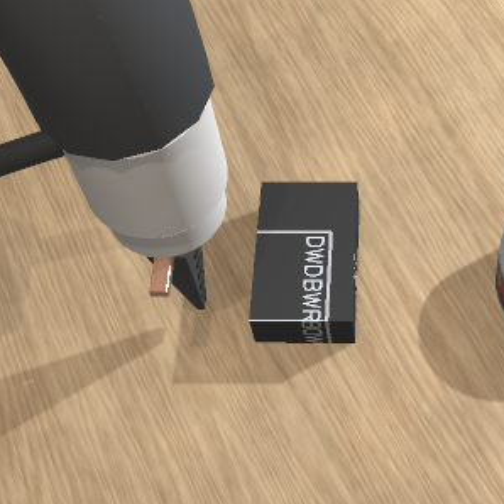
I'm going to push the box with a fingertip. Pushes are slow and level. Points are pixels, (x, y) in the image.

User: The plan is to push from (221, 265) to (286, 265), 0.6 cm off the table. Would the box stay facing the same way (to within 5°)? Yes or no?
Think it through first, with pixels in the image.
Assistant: In the image, it goes mostly right.
The center of mass is at (307, 260). Projected to the push's height, it's at (308, 267).
The push's line passes through the center of mass.
Pushing right, through the center of mass, slides it with almost no turn.
Answer: Yes
